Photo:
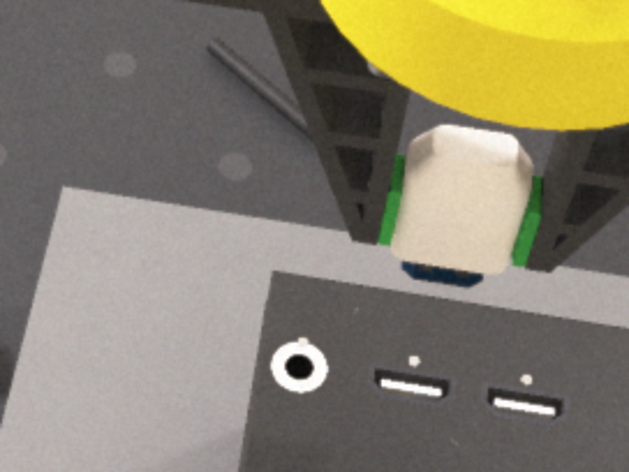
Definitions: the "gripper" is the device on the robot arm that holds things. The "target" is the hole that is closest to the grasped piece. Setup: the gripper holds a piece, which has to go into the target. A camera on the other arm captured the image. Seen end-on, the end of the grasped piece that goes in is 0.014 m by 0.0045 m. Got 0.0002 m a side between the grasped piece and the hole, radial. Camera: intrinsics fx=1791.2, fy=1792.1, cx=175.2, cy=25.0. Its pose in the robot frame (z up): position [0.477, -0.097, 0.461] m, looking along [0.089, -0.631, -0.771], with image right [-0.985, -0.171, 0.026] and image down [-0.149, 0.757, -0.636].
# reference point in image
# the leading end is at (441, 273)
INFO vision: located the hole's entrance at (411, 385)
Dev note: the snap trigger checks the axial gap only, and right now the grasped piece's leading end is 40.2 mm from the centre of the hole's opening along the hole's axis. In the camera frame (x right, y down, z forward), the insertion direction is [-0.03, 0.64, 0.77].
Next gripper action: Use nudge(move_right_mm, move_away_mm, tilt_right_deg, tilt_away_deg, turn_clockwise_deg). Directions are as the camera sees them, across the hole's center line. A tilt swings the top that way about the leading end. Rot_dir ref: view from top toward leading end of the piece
nudge(0.0, 0.0, 0, 0, 0)
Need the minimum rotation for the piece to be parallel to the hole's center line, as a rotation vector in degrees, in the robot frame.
[0, 0, 0]
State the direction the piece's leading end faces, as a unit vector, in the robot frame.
[0.00, 0.00, -1.00]
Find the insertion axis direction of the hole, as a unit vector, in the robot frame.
[0.00, 0.00, -1.00]
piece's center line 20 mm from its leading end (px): (458, 208)
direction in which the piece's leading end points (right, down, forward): [-0.03, 0.64, 0.77]
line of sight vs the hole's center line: 29°
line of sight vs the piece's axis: 33°
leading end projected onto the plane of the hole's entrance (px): (411, 385)
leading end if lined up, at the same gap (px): (441, 273)
